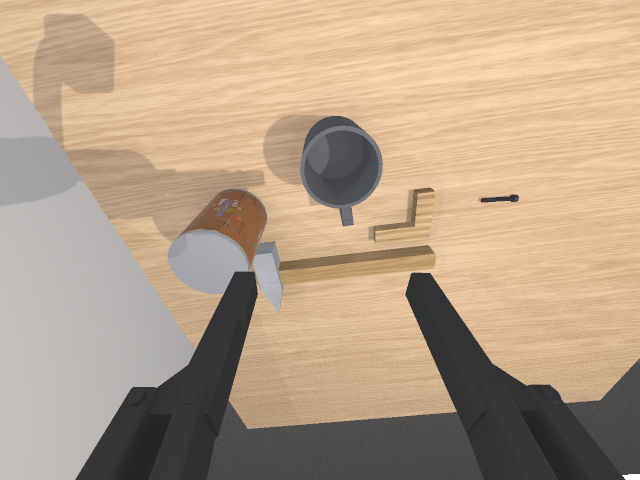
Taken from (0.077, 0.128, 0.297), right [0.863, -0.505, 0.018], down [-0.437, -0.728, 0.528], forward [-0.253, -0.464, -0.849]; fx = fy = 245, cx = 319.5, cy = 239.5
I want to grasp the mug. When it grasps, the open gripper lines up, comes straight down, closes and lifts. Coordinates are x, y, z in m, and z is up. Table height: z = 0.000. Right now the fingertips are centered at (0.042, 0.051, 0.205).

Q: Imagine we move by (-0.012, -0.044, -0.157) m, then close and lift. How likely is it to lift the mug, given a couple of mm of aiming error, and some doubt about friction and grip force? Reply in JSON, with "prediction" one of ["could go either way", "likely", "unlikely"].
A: {"prediction": "likely"}

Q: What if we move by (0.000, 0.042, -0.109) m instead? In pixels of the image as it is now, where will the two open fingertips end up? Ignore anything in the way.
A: (250, 155) and (346, 157)

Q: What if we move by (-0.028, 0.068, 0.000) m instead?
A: (92, 199) and (285, 202)
